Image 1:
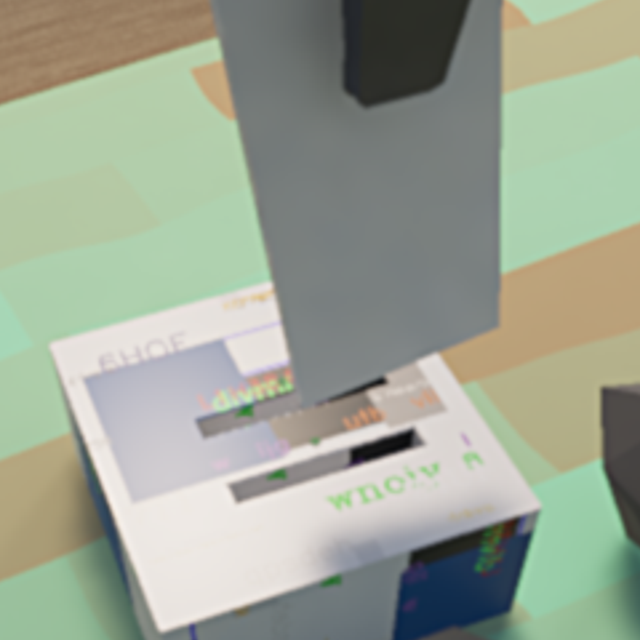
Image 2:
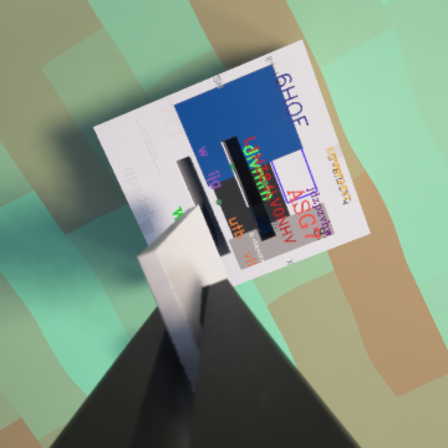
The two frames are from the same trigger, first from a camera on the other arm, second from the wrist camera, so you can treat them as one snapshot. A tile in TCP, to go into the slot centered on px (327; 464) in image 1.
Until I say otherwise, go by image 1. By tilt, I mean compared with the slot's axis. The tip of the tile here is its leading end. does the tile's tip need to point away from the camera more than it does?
no

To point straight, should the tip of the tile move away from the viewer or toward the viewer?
toward

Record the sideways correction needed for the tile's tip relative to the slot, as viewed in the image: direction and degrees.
Left, 8.1°

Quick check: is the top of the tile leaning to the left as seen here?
Yes.

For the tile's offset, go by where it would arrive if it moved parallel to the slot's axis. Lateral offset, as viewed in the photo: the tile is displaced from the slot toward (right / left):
Right

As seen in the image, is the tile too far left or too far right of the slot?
Too far right

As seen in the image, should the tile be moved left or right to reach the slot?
Left

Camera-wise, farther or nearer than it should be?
Farther

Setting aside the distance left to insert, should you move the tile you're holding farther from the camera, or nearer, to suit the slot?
Nearer

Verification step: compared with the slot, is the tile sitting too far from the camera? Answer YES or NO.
YES
